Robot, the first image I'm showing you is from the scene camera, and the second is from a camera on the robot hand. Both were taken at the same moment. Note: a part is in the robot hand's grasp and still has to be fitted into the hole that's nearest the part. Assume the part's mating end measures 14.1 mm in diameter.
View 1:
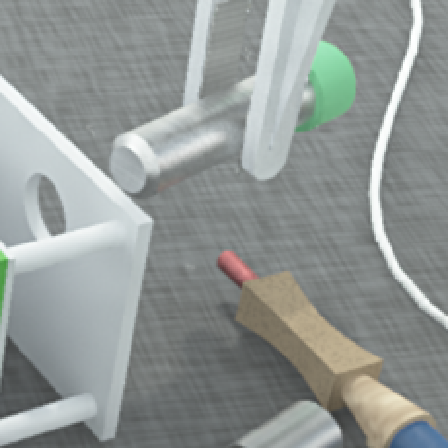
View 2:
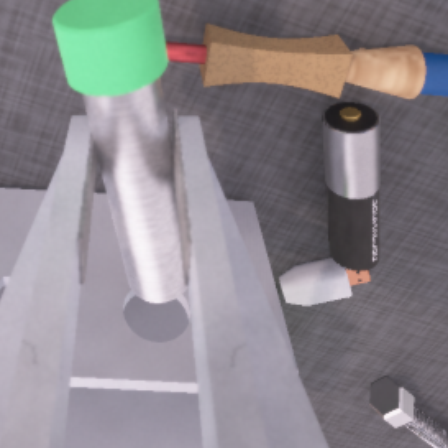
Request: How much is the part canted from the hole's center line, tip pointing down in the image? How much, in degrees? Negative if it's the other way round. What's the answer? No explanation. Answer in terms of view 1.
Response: 8
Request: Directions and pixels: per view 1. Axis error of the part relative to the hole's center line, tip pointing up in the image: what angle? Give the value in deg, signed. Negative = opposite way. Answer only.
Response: -8
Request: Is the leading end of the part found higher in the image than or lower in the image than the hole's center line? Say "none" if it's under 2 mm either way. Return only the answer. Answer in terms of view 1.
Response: higher
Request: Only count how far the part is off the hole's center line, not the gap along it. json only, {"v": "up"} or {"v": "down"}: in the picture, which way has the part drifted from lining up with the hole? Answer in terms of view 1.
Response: {"v": "up"}
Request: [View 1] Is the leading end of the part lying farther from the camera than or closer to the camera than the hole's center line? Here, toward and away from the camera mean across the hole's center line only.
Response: closer
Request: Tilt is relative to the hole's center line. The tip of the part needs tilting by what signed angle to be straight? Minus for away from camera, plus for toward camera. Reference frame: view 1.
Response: -11°
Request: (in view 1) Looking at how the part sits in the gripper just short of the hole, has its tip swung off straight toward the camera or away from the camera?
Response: Its tip has swung 11° toward the camera.
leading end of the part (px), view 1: [127, 169]
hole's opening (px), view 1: [58, 208]
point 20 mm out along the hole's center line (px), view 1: [140, 187]
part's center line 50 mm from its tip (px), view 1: [283, 97]
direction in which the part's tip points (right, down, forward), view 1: [-0.76, 0.35, -0.55]
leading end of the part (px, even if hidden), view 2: [161, 279]
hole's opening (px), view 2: [156, 310]
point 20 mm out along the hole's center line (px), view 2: [163, 248]
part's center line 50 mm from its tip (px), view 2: [120, 80]
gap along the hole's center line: 16.3 mm
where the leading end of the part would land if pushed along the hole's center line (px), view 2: [155, 330]
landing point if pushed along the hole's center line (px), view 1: [60, 186]
